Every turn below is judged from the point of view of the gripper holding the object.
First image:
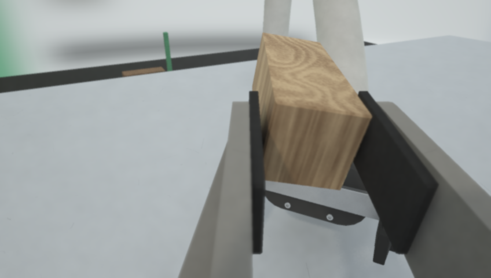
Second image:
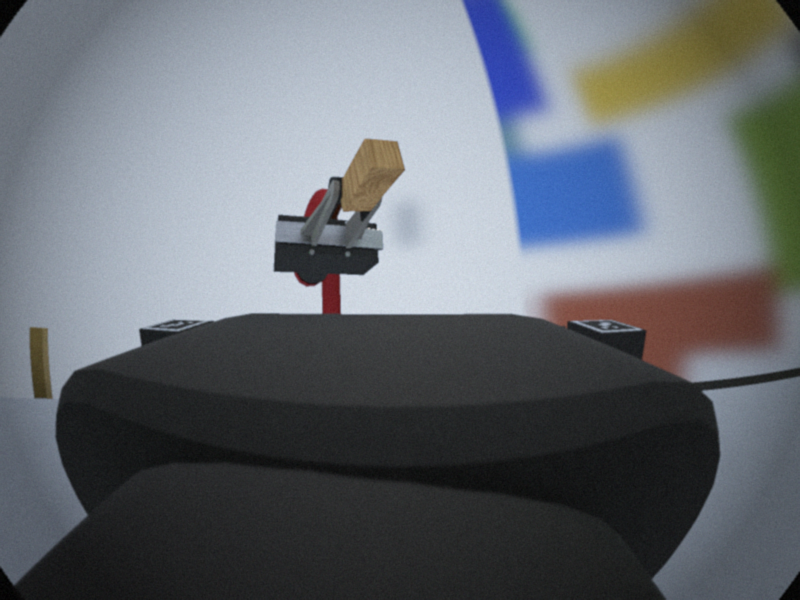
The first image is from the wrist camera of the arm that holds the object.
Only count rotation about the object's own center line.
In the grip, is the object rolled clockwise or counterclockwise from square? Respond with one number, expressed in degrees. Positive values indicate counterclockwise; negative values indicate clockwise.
-10
